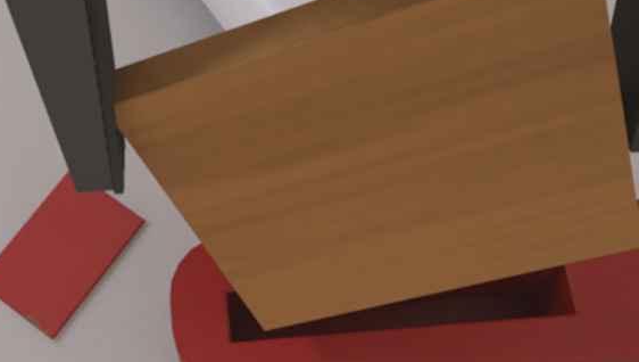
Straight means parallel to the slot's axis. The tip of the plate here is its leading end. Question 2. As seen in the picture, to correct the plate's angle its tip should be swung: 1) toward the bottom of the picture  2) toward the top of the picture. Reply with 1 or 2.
2
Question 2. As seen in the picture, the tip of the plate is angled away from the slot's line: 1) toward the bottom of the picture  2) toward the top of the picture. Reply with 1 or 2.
1
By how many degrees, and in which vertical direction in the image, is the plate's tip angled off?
19° down
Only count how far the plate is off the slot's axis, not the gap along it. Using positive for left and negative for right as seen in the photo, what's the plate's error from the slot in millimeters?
-2 mm
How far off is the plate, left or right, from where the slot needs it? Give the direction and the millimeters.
2 mm right
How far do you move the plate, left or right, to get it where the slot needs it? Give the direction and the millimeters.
2 mm left
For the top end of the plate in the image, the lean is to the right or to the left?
left
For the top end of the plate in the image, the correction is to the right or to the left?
right
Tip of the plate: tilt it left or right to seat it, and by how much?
Left by 22°
